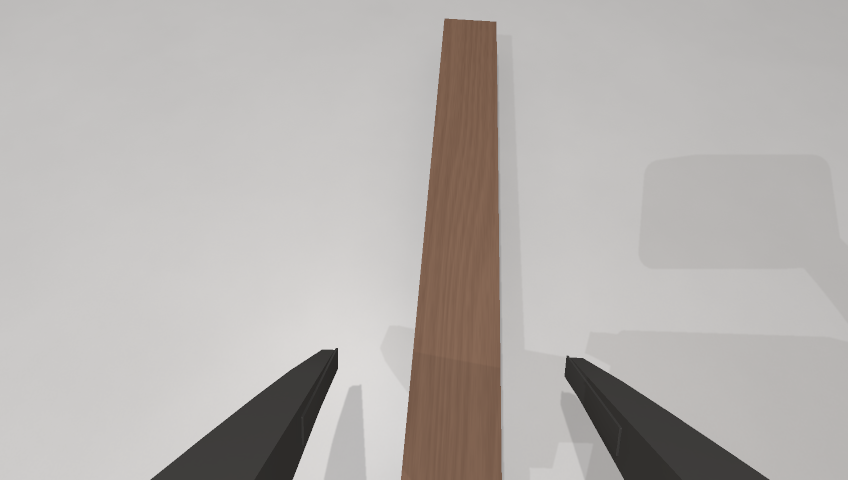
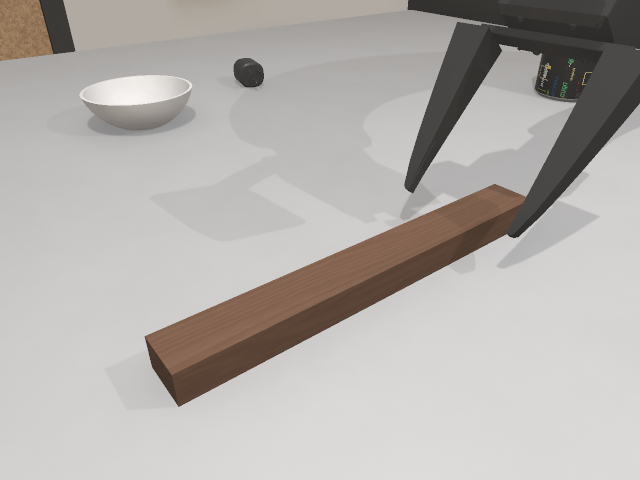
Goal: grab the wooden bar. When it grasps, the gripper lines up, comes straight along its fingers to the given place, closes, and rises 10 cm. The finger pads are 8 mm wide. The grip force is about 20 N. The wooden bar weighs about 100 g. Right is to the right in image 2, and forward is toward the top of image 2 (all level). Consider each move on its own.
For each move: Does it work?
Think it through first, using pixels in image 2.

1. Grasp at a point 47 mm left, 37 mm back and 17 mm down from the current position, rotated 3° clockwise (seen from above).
Open fingertips: (346, 239) and (435, 297)
Their height above the table: 10 mm
Way in: clear.
The fingers overlap it by 17 mm from their tips.
Width at the pads: 30 mm
Once gripped, the pads press on it head-on.
Weight: about 100 g
Center of mass: (374, 268)
The pads can hold that.
Answer: Yes.

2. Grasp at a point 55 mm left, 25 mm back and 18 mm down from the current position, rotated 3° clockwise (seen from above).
Open fingertips: (333, 232) and (416, 286)
Their height above the table: 9 mm
Way in: clear.
The fingers overlap it by 18 mm from their tips.
Width at the pads: 31 mm
Once gripped, the pads press on it head-on.
Weight: about 100 g
Center of mass: (374, 268)
The pads can hold that.
Answer: Yes.

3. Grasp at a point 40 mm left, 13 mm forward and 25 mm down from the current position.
Open fingertips: (350, 214) and (431, 257)
Their height above the table: 2 mm
Way in: a finger hits the wooden bar at (454, 222).
Answer: No.
